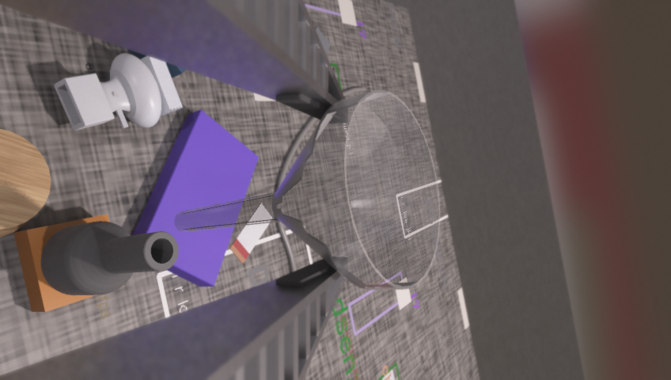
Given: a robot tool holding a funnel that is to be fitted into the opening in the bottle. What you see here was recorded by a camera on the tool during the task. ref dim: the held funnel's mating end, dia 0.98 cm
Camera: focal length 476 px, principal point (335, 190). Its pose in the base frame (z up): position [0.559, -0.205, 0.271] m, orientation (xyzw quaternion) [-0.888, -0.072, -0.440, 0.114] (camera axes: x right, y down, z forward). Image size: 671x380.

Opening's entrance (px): (162, 250)
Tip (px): (183, 221)
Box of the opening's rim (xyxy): [150, 238, 173, 263]
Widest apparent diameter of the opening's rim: 25 px
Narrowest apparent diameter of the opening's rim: 22 px
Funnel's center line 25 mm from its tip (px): (228, 214)
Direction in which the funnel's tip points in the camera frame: [-0.82, 0.14, 0.56]
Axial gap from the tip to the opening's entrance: 27.1 mm
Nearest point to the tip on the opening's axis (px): (202, 246)
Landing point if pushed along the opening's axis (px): (143, 228)
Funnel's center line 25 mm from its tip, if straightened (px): (226, 214)
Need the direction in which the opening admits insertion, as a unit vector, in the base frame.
[0.00, 0.00, -1.00]
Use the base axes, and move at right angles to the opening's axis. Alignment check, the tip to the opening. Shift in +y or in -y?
-y
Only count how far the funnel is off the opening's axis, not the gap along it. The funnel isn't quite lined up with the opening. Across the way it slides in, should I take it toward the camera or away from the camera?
away
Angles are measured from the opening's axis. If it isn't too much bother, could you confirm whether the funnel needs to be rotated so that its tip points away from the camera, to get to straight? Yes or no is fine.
Yes
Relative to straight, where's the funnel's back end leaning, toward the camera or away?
It's leaning away from the camera.
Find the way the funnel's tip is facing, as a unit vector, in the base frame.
[-0.03, 0.00, -1.00]
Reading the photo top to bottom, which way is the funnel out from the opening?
Toward the top
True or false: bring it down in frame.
True
